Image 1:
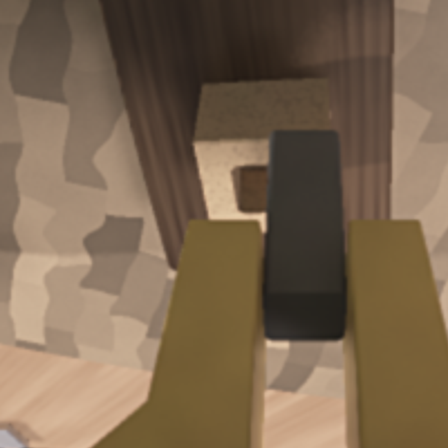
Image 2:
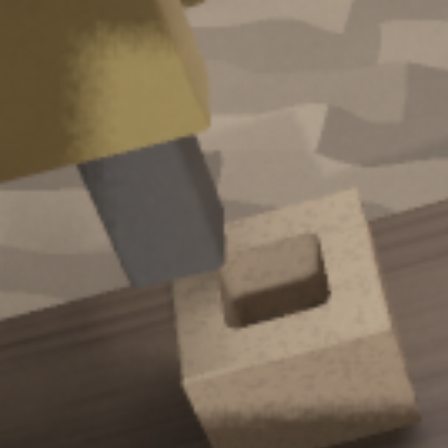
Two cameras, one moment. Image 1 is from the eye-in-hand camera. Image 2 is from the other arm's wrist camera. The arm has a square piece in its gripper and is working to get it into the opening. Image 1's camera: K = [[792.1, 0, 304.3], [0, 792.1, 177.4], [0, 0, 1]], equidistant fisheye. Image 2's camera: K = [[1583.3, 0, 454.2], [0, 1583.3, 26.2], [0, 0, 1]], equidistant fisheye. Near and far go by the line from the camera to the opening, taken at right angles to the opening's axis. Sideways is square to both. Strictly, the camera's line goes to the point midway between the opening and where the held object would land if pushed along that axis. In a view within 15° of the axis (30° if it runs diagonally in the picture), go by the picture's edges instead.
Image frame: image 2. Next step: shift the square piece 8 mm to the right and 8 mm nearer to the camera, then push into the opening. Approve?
Not yet. Twist the square piece 3° anticlockwise, as seen from its back end. Then make that move, and slide it straight in.
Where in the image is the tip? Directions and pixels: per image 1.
(304, 156)
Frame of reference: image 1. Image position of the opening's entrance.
(267, 189)
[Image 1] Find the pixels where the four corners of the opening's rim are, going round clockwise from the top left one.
(229, 165), (299, 162), (303, 211), (237, 214)
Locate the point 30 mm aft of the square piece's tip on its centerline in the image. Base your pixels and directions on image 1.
(304, 304)
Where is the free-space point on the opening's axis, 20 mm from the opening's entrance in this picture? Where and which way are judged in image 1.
(263, 279)
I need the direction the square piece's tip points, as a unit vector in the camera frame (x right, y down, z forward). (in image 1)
[0.00, -0.69, 0.72]
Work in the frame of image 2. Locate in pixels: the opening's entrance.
(272, 279)
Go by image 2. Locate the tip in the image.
(176, 243)
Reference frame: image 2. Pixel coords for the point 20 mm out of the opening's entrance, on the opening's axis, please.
(221, 144)
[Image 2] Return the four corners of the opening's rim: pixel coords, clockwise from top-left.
(215, 257), (317, 229), (333, 303), (225, 332)
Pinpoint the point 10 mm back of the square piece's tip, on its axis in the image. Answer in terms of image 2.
(149, 178)
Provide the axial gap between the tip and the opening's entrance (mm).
2 mm
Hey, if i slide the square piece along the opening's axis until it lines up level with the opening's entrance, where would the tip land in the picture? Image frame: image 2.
(183, 259)
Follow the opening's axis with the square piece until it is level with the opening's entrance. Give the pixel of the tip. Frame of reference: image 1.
(304, 146)
